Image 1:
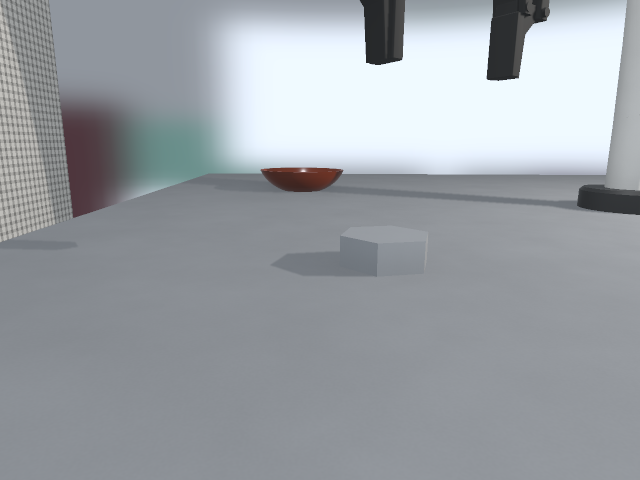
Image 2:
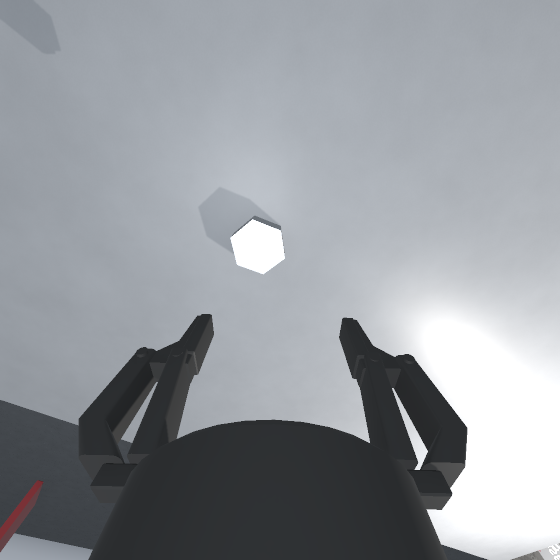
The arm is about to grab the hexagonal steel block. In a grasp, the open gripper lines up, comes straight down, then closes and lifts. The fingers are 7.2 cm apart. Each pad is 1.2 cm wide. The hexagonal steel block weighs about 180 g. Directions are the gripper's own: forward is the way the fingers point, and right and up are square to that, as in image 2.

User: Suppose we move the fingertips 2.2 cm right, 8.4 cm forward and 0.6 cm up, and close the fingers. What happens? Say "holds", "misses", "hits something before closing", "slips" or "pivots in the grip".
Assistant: hits something before closing
